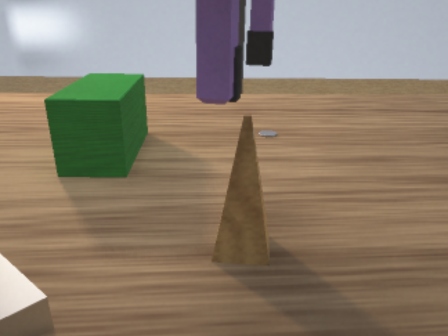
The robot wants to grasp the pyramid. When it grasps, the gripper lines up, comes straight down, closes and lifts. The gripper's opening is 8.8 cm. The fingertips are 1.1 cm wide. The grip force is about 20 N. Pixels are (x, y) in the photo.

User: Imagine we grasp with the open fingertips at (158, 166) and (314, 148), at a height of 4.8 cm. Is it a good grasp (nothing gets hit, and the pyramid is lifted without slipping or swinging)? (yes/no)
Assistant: no
